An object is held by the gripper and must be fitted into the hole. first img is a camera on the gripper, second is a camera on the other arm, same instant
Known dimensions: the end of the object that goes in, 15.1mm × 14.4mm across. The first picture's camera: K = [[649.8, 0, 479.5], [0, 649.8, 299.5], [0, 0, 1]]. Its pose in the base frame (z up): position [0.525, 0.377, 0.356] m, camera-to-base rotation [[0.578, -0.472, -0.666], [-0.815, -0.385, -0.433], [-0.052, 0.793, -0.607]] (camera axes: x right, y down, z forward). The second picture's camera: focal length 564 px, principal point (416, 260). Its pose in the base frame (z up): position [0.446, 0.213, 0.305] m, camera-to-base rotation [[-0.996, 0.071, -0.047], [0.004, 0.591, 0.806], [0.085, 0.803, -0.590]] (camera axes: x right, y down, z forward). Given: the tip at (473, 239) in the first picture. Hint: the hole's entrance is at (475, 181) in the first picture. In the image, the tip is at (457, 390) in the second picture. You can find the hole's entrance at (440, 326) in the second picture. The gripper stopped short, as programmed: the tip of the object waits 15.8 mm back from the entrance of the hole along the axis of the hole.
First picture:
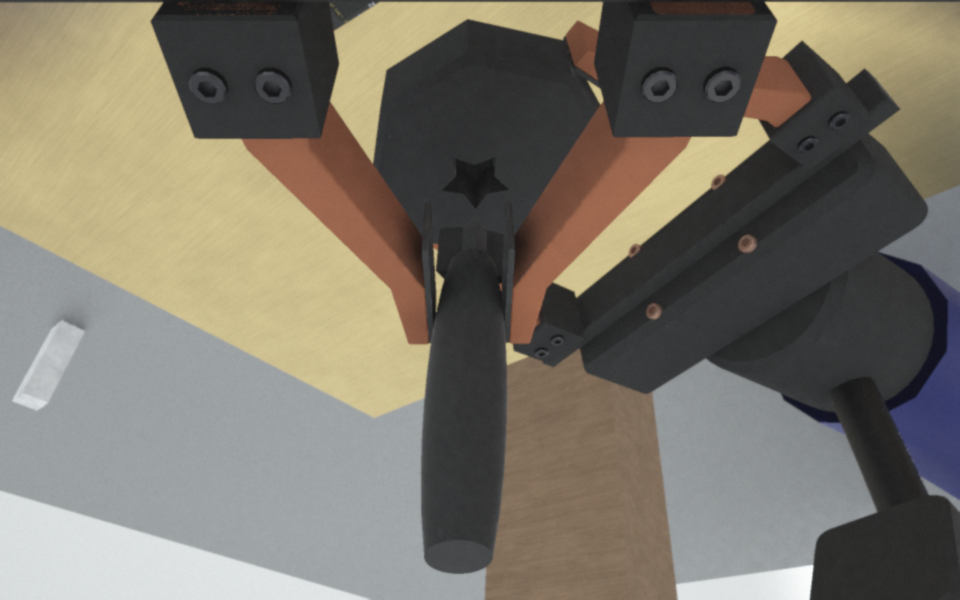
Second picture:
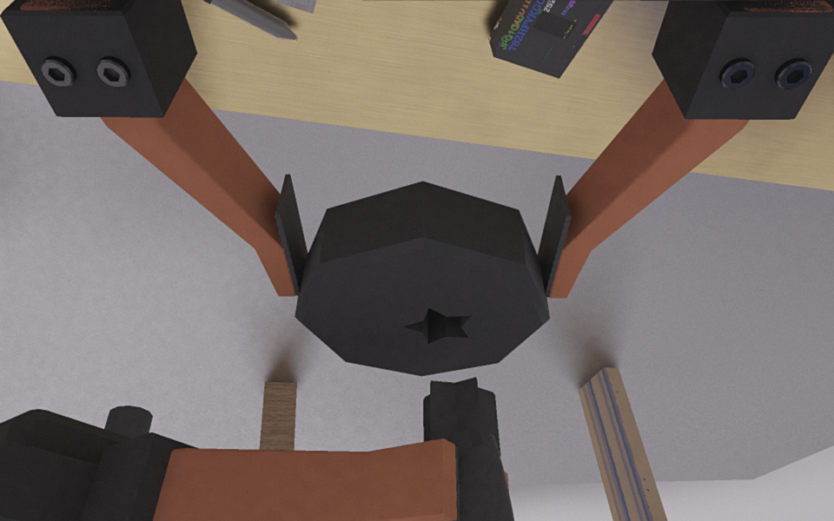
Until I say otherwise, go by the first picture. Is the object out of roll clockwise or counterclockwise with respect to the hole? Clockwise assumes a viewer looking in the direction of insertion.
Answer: counterclockwise

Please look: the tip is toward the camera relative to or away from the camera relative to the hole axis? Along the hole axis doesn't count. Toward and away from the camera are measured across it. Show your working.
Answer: The first picture: tip at (473, 239), hole at (475, 181)
The second picture: tip at (457, 390), hole at (440, 326)
Let g be the gap along the axis, d the offset away from the first picture's camera, and s the offset to the right in the first picture
s ≈ -0.5 mm
In the first picture it looks 12.6 mm out along the axis: 0.62 g + 0.79 d = 12.6
In the second picture it looks 13.0 mm out along the axis: 0.87 g - 0.27 d - 0.42 s = 13.0
Solving: g = 15.8 mm, d = 3.5 mm
Answer: away

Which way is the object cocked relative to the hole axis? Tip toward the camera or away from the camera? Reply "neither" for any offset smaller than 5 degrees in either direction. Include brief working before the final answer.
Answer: Tip at (473, 239)
50 mm back along its center line: (463, 441)
If it were straight, that would be at (474, 442)
The difference has a component of 0.4 px toward the camera
At about 2.96 px/mm, that's 0.4 / 2.96 = 0.1 mm
Its rear end leans asin(0.1 / 50) = 0° that way
Answer: neither

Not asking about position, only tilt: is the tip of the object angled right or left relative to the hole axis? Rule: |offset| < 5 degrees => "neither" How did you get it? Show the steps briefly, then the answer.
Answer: Tip at (473, 239)
50 mm back along its center line: (463, 441)
If it were straight, that would be at (474, 442)
The difference has a component of 10.4 px left
At about 5.91 px/mm, that's 10.4 / 5.91 = 1.8 mm
Its rear end leans asin(1.8 / 50) = 2° that way, so its tip points right
Answer: neither
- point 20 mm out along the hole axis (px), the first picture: (475, 240)
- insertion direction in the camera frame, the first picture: [-0.01, -0.75, 0.66]
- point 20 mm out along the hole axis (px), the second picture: (441, 412)
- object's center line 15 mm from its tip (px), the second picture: (461, 465)
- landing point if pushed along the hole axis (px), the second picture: (454, 323)
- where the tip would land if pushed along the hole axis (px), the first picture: (472, 193)

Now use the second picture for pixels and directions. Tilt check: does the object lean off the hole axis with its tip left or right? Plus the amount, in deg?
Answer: 1 degree left

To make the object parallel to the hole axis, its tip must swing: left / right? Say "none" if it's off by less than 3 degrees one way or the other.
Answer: none
